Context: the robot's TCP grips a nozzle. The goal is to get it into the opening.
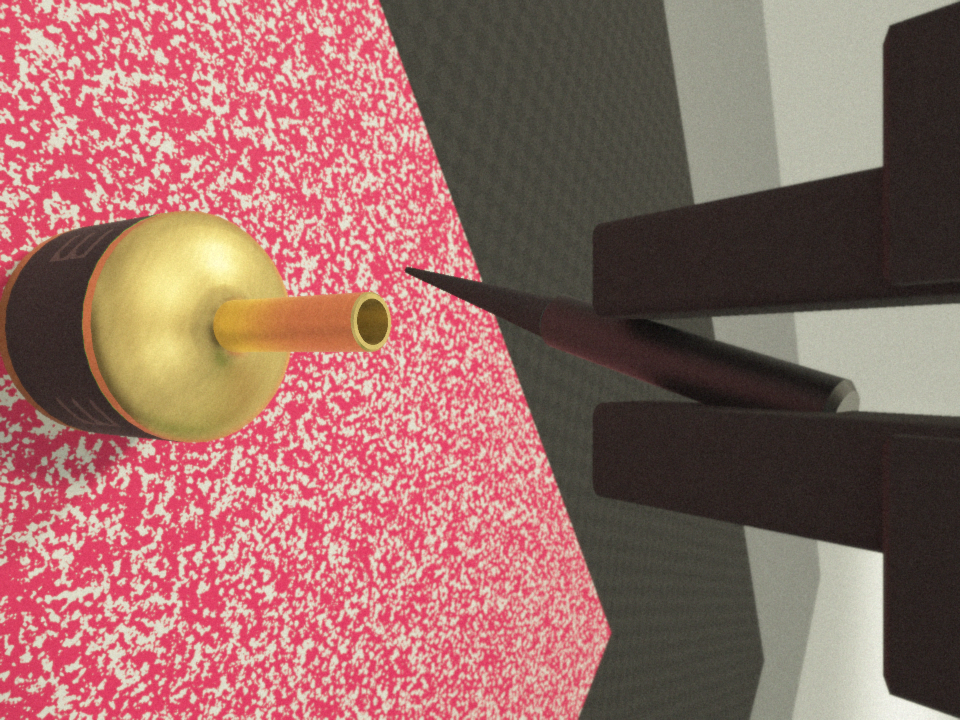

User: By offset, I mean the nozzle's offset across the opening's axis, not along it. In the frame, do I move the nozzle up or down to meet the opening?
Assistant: down
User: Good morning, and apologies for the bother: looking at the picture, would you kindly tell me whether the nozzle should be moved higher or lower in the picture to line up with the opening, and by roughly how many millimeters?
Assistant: Lower, by 9 mm
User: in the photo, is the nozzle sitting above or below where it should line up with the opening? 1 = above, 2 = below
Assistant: 1
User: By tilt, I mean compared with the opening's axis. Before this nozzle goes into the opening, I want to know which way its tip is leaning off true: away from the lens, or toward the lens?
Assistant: Away from the lens
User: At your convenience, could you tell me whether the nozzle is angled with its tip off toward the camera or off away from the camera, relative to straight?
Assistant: Away
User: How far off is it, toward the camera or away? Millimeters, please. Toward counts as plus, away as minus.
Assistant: -3 mm
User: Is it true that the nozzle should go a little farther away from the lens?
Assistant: No
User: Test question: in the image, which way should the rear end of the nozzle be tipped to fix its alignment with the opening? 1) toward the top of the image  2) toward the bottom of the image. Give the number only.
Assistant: 1
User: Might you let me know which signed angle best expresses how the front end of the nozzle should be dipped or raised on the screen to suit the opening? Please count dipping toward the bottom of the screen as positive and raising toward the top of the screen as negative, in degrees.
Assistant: +14°
